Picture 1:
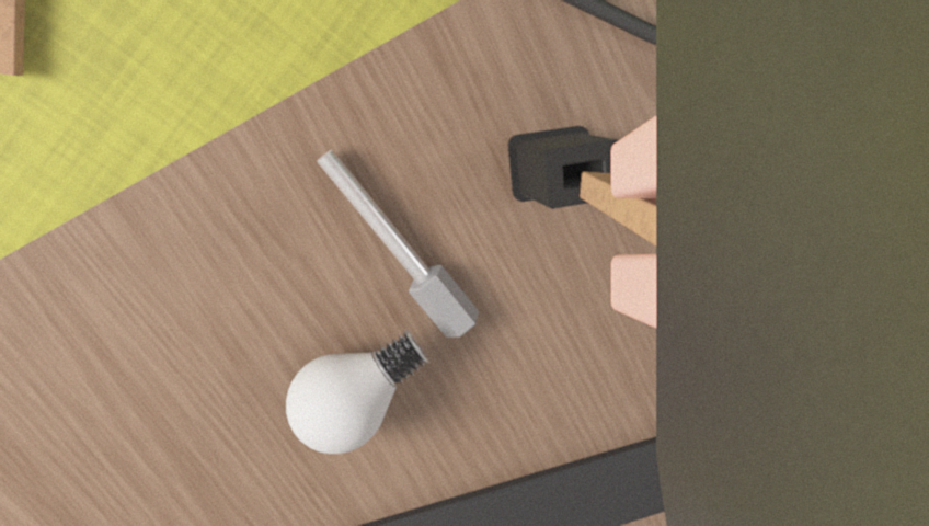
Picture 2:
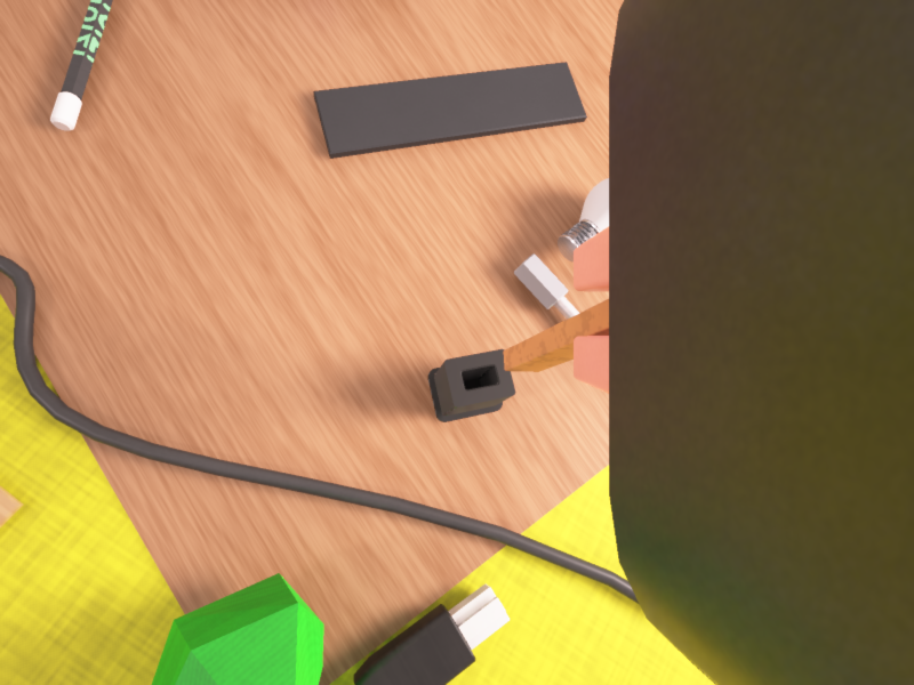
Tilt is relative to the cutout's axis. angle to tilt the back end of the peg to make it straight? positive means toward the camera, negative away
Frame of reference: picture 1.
-11°
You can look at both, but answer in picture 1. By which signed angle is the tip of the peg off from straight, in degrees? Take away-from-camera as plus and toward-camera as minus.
+11°
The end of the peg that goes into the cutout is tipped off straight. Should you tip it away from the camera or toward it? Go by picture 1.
toward
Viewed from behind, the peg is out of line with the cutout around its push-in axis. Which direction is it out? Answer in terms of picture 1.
Clockwise
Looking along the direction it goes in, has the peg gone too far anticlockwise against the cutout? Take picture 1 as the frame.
No
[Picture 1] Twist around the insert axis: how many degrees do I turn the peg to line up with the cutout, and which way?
10°, counterclockwise
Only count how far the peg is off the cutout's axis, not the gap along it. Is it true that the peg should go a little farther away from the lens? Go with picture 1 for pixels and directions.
Yes
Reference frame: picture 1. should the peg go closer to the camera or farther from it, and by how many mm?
farther from the camera, 6 mm
